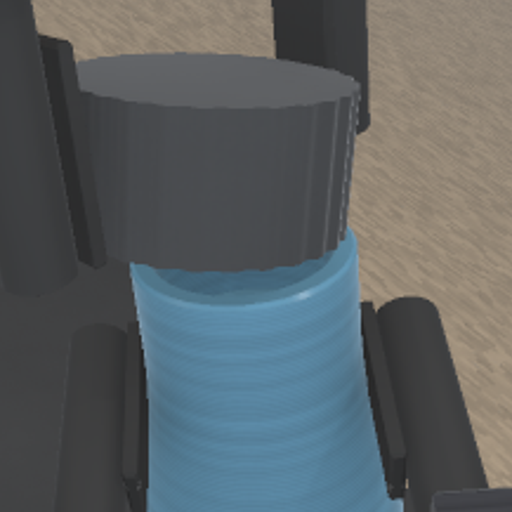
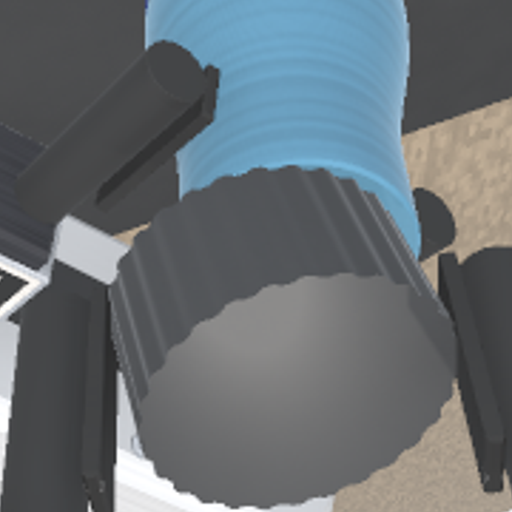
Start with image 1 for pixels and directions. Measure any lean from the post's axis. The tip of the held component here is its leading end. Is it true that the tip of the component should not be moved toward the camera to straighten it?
Yes
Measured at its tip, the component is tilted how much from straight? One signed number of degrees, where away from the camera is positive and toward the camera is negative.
-9°
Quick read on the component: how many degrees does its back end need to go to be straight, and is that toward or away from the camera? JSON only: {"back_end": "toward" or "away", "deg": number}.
{"back_end": "toward", "deg": 9}
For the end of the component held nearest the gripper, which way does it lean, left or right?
right
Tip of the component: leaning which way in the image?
Left
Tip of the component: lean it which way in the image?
Right
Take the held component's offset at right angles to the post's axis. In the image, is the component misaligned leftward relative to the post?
Yes
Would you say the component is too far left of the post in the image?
Yes
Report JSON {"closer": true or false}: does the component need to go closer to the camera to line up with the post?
{"closer": false}
